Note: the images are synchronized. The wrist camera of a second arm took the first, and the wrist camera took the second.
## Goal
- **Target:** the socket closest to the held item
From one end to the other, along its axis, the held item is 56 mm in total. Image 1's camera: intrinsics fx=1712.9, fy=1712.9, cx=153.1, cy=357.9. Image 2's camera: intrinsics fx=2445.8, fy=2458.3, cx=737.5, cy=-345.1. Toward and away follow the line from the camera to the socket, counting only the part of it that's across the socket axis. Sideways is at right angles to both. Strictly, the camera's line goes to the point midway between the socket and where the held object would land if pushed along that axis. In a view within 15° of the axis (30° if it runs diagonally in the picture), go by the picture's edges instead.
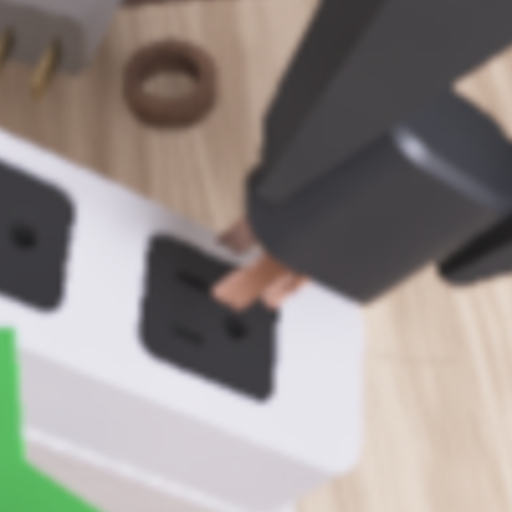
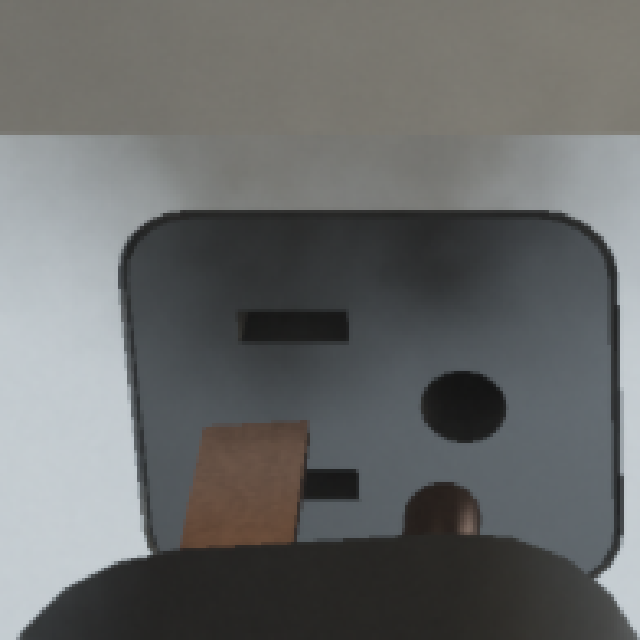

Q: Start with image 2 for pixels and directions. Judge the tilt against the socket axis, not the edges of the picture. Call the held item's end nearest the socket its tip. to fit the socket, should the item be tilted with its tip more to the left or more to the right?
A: right
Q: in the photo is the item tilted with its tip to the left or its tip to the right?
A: left
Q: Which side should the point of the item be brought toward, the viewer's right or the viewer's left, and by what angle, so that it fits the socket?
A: The viewer's right, 4°
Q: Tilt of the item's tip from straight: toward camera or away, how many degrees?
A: Away, 6°
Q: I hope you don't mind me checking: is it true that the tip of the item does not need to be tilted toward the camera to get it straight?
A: No
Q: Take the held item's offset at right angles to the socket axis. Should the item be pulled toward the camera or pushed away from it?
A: pushed
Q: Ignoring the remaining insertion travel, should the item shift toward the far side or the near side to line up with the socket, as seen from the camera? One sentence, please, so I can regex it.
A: It should shift toward the far side.
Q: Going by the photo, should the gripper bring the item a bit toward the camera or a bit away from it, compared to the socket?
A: A bit away from the camera, 1.1 mm.
